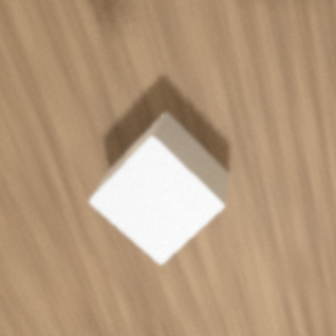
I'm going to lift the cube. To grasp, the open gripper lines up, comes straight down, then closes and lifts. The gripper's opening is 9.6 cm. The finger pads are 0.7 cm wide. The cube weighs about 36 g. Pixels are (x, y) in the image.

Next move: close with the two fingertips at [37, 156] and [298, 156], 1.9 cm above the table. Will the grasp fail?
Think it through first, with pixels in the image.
Way in: clear.
The fingers overlap it by 1.6 cm from their tips.
They meet a corner or a slope.
That's too steep for friction to hold.
Answer: Yes
